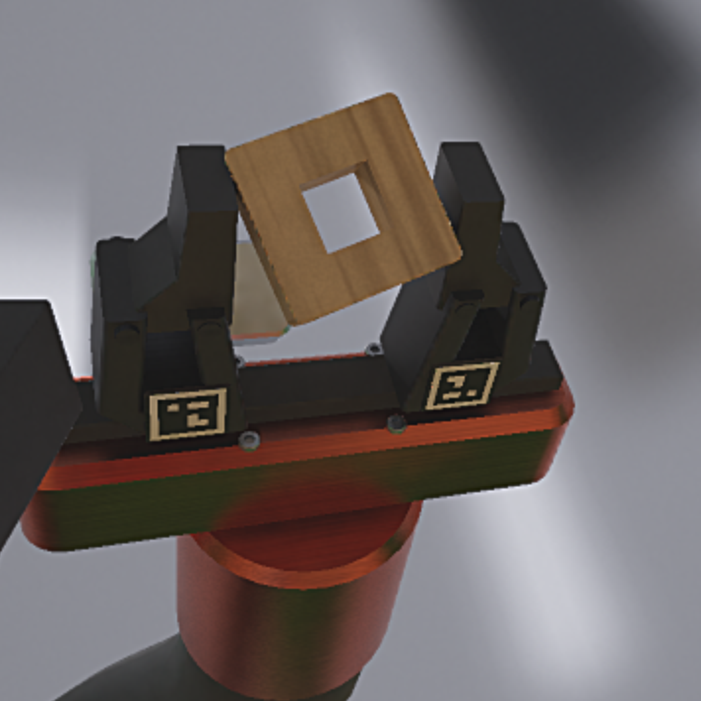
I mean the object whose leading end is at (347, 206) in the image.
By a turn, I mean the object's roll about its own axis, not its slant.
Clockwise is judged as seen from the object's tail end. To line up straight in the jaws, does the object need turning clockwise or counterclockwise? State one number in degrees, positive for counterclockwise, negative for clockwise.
+18
